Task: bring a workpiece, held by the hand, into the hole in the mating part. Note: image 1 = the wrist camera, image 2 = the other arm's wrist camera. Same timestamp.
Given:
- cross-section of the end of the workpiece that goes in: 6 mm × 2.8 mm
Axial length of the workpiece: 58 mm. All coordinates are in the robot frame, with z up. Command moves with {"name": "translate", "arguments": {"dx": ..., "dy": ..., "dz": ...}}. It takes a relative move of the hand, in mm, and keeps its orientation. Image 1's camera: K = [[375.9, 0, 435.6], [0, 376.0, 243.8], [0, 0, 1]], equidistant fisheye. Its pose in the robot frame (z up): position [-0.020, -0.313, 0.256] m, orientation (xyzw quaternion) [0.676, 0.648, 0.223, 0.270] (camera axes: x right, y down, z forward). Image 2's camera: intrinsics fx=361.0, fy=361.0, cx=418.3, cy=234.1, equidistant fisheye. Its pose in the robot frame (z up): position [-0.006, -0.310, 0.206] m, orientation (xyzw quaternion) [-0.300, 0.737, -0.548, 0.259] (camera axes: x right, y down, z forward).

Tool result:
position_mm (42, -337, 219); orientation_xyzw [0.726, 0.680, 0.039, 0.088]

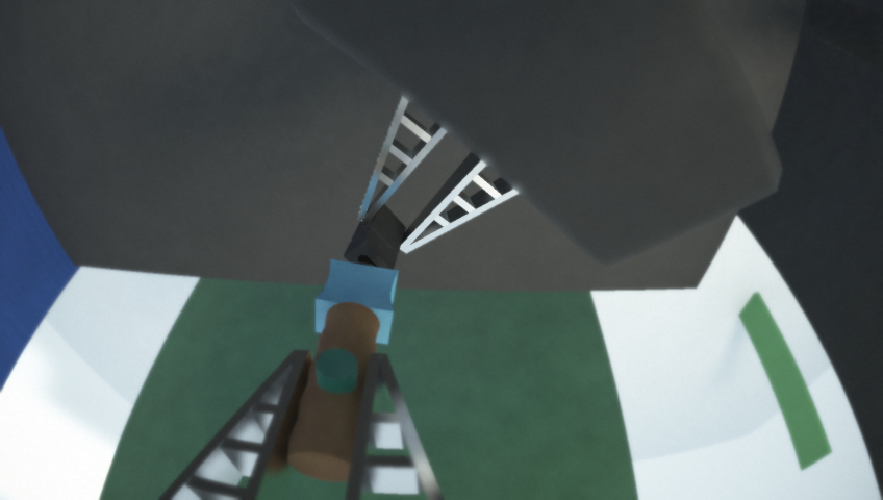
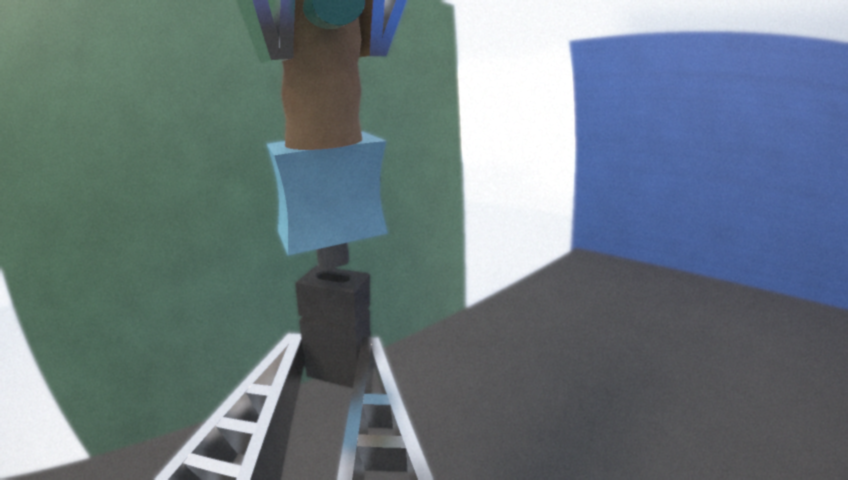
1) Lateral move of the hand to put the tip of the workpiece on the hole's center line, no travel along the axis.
{"name": "translate", "arguments": {"dx": 2, "dy": -1, "dz": 0}}
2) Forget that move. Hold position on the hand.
{"name": "translate", "arguments": {"dx": 0, "dy": 0, "dz": 0}}
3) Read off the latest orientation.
[0.726, 0.680, 0.039, 0.088]
